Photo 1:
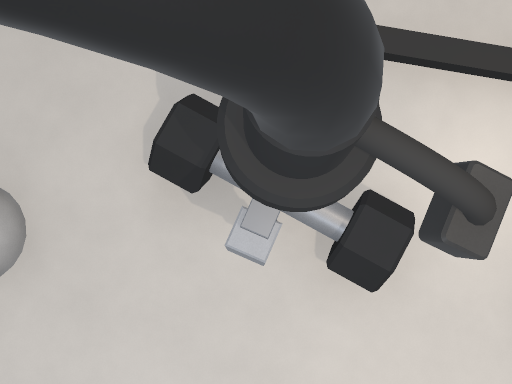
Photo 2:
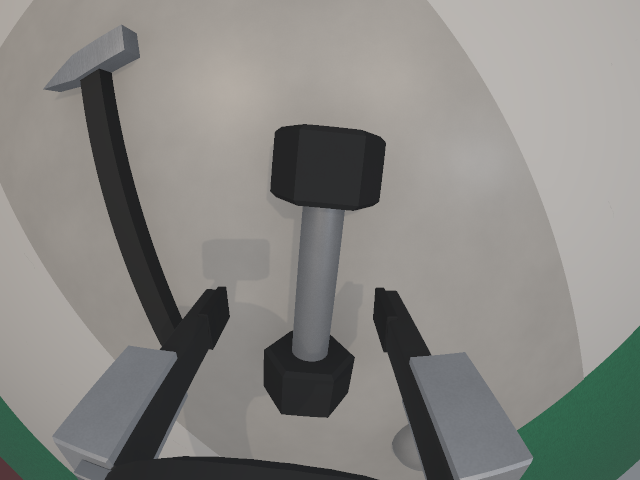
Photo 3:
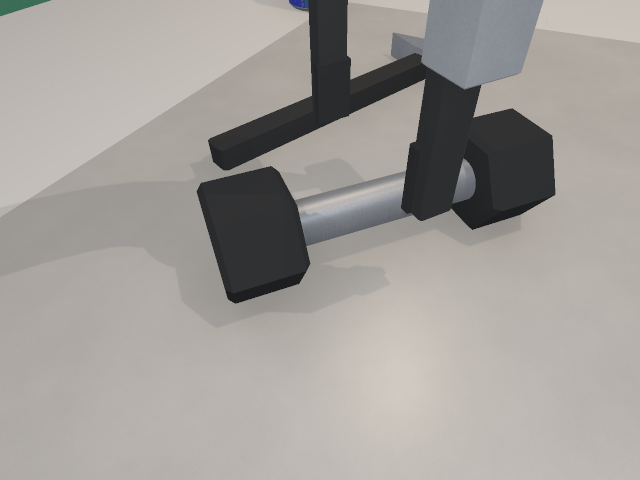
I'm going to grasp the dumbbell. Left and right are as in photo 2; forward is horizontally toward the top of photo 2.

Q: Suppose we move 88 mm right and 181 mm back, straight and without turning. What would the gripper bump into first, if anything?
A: The dumbbell
